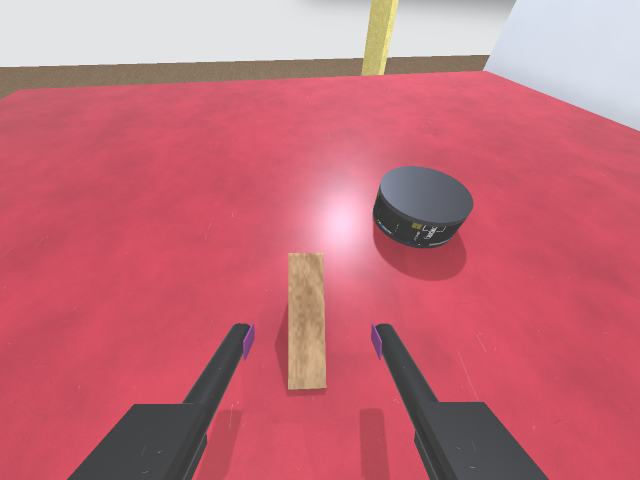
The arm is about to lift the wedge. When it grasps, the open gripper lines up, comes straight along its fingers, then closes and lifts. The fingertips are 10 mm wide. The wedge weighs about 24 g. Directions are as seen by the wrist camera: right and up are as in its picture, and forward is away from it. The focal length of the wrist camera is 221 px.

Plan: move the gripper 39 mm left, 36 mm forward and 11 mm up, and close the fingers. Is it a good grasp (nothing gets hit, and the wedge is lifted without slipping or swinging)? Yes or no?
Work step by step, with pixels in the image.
Open fingertips: (215, 296) and (307, 296)
Their height above the table: 11 mm
Way in: a finger hits the wedge at (306, 320).
Answer: No

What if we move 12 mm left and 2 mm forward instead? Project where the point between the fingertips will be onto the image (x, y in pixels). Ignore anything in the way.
(292, 329)

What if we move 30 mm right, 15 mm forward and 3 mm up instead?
(361, 316)

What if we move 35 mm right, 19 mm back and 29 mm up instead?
(383, 288)

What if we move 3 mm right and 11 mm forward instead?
(318, 323)

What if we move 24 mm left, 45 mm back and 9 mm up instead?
(243, 356)

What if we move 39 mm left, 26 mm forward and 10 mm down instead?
(257, 330)
